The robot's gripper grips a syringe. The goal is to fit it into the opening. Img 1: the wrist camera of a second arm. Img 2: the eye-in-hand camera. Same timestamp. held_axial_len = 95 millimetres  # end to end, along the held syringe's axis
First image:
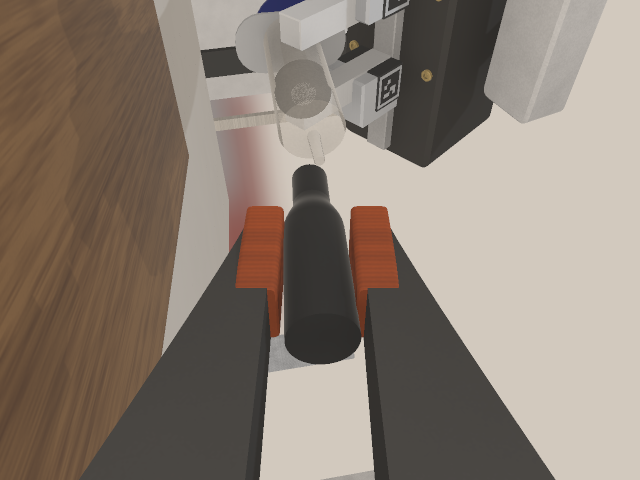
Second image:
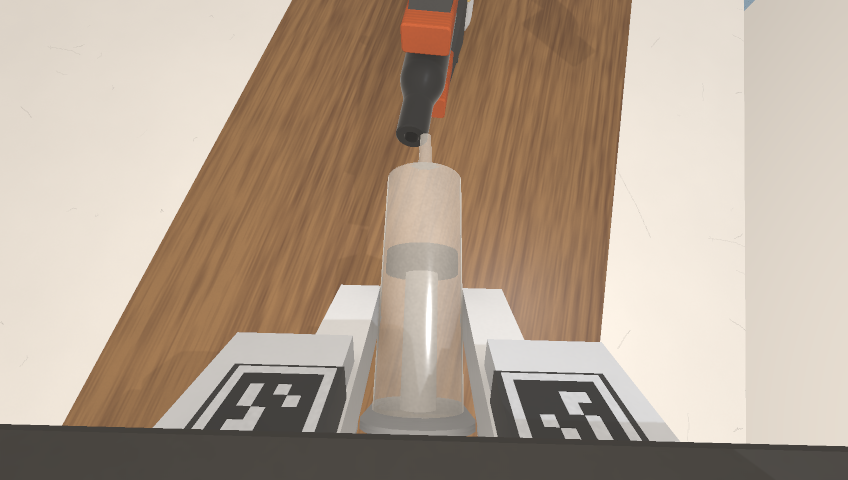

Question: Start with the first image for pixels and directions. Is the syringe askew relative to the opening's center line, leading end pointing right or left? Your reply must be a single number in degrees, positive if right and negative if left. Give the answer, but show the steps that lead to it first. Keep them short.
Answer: Leading end at [319, 160]
50 mm back along its center line: [299, 78]
If it were straight, that would be at [311, 92]
The difference has a component of 10.5 px left
At about 2.69 px/mm, that's 10.5 / 2.69 = 3.9 mm
Its rear end leans asin(3.9 / 50) = 4° that way, so its leading end points right
Answer: 4
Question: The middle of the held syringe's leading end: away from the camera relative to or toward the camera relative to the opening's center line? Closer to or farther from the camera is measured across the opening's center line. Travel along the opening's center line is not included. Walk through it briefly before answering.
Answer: The first image: leading end at [319, 160], opening at [309, 178]
The second image: leading end at [425, 136], opening at [411, 137]
Let g be the gap along the axis, d the offset away from the first image's camera, and s the offset to the right in the first image
s ≈ 3.7 mm
In the first image it looks 5.1 mm out along the axis: 0.53 g - 0.85 d + 0.02 s = 5.1
In the second image it looks -1.2 mm out along the axis: 0.77 g + 0.06 d - 0.64 s = -1.2
Solving: g = 1.9 mm, d = -4.7 mm
Answer: Toward
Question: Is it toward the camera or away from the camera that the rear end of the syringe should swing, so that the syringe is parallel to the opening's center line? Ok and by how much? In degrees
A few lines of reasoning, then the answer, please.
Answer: Leading end at [319, 160]
50 mm back along its center line: [299, 78]
If it were straight, that would be at [311, 92]
The difference has a component of 16.0 px toward the camera
At about 2.59 px/mm, that's 16.0 / 2.59 = 6.2 mm
Its rear end leans asin(6.2 / 50) = 7° that way, so its leading end points away from the camera
Answer: Away, 7°
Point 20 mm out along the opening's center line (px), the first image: [306, 146]
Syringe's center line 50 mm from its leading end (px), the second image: [421, 291]
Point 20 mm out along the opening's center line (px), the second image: [401, 187]
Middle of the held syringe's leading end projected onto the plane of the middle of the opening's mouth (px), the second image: [426, 132]
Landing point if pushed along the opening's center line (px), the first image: [320, 164]
